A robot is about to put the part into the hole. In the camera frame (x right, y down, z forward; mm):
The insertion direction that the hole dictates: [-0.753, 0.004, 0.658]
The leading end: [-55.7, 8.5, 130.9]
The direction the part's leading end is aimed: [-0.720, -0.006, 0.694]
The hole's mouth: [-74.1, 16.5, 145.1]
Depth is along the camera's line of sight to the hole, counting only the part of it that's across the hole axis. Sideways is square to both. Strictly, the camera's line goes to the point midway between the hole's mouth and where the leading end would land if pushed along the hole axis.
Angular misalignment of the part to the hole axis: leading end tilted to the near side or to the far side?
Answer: far side
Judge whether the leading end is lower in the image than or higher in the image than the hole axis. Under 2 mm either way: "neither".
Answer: higher
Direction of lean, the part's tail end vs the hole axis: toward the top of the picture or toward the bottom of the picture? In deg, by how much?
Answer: 1.1 degrees down
